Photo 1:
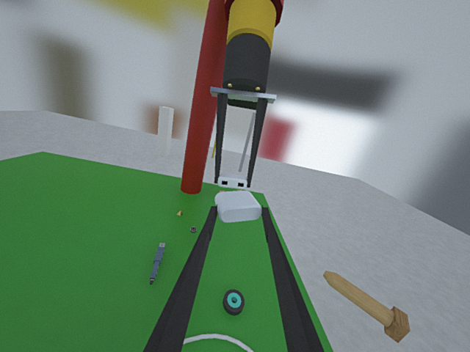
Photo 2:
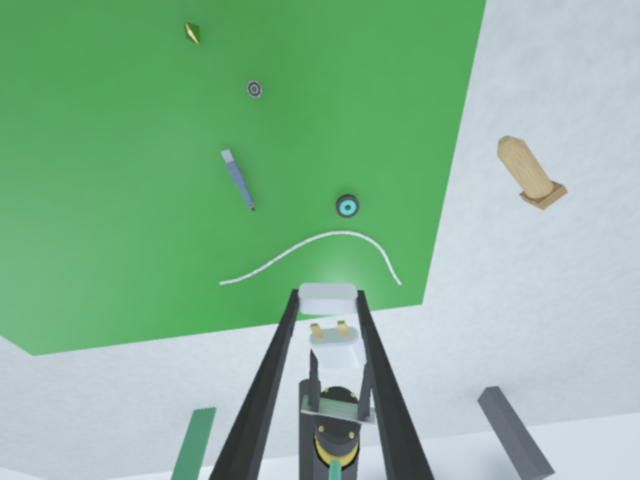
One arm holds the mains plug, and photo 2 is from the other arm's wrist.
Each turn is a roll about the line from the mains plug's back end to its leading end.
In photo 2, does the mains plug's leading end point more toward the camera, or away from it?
Toward
